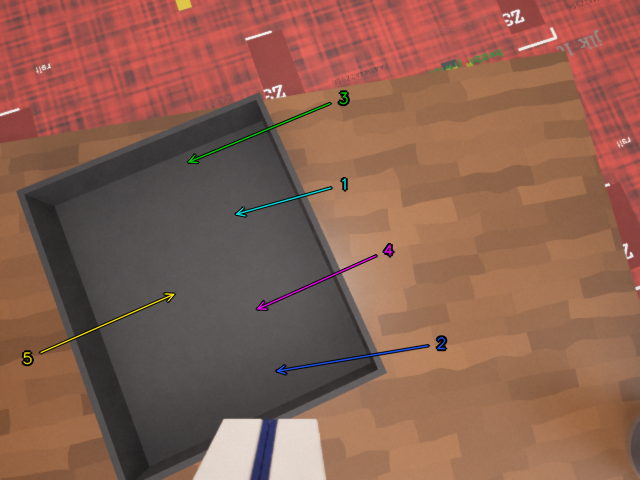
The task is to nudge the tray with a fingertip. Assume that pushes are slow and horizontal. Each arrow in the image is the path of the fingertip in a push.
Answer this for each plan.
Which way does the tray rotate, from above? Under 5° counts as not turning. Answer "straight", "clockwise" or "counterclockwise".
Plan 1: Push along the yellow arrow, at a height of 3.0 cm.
straight
